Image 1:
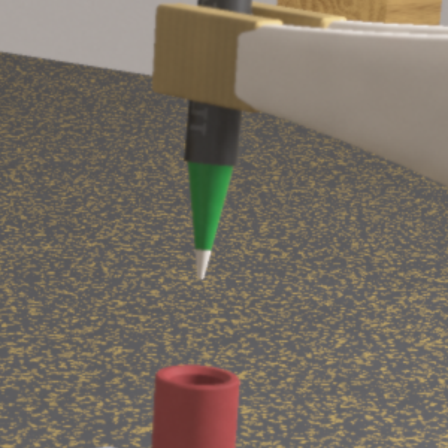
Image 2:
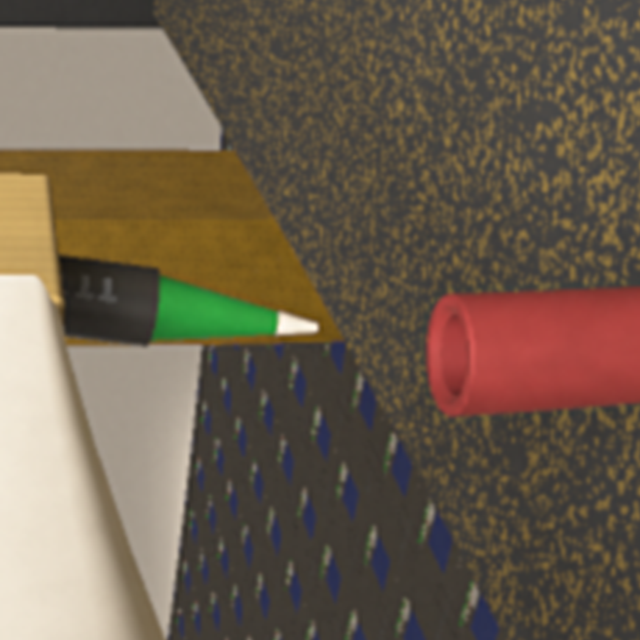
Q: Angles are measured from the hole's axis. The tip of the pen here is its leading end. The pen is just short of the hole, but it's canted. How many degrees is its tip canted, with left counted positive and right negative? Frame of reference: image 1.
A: +2°
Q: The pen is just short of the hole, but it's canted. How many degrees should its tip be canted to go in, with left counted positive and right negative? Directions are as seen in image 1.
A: -2°
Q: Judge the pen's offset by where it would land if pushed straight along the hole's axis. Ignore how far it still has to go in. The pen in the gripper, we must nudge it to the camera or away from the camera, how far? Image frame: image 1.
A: To the camera, 4.1 mm.
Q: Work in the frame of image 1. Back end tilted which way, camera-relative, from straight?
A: Away from the camera.
